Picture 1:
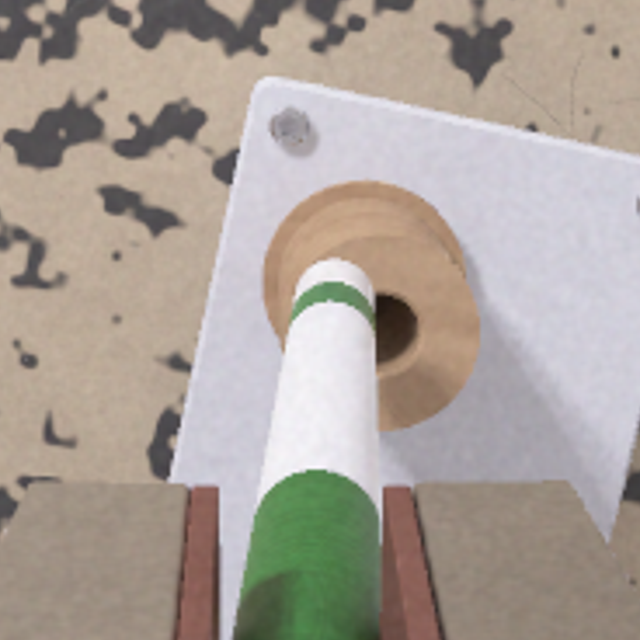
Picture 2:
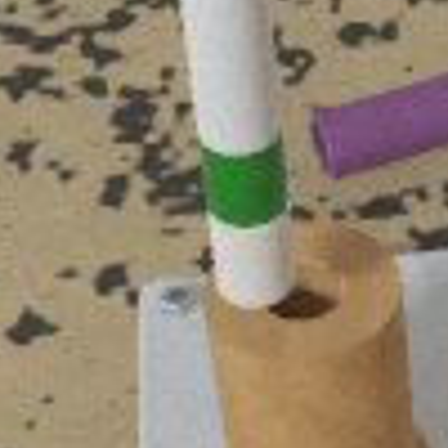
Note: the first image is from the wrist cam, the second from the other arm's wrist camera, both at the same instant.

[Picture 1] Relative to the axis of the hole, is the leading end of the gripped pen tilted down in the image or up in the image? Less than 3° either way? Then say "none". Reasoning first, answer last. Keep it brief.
Leading end at [334, 296]
50 mm back along its center line: [325, 419]
If it were straight, that would be at [358, 409]
The difference has a component of 9.9 px down in the image
At about 12.12 px/mm, that's 9.9 / 12.12 = 0.8 mm
Its back end leans asin(0.8 / 50) = 1° that way, so its leading end points up in the image
Answer: none
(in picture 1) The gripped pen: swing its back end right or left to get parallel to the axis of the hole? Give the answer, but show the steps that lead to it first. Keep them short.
Leading end at [334, 296]
50 mm back along its center line: [325, 419]
If it were straight, that would be at [358, 409]
The difference has a component of 33.4 px left
At about 12.52 px/mm, that's 33.4 / 12.52 = 2.7 mm
Its back end leans asin(2.7 / 50) = 3° that way, so its leading end points right
Answer: right
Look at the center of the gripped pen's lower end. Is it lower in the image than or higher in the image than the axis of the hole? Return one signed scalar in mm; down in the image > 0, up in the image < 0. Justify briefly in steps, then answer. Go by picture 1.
Leading end at [334, 296], hole at [380, 334]
Gap along the axis ≈ 7.8 mm
Pushed straight in, it lands at [331, 283]
Its miss has a component of 51.0 px up in the image
Scale that way ≈ 8.84 px/mm
Offset = 51.0 / 8.84 = 5.8 mm
Answer: -5.8
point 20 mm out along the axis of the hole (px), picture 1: [393, 374]
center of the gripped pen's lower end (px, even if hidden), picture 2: [257, 284]
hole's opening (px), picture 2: [302, 288]
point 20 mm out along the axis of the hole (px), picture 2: [285, 155]
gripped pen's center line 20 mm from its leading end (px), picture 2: [242, 150]
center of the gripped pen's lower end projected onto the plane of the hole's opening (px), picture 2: [264, 335]
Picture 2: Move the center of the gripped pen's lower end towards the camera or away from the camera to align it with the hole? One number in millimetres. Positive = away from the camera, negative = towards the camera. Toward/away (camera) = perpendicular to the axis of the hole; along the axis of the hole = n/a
6.3
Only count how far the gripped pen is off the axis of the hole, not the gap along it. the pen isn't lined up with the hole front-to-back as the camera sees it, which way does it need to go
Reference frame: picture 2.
back, away from the camera
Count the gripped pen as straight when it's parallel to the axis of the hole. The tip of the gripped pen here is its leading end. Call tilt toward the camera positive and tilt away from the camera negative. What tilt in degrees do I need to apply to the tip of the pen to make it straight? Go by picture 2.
+3°
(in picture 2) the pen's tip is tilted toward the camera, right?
no
